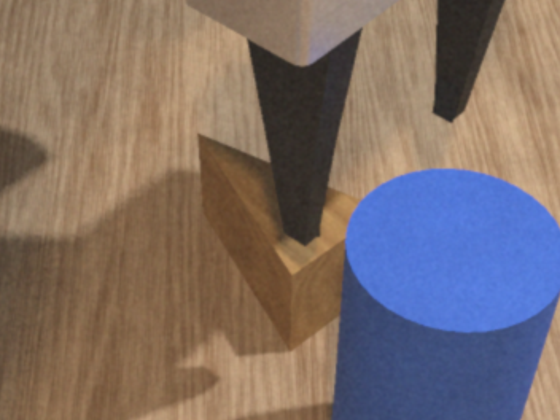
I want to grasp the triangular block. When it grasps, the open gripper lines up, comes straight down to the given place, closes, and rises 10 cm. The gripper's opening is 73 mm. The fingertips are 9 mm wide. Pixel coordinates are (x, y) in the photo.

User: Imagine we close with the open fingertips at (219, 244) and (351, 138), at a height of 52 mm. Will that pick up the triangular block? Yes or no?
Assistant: No
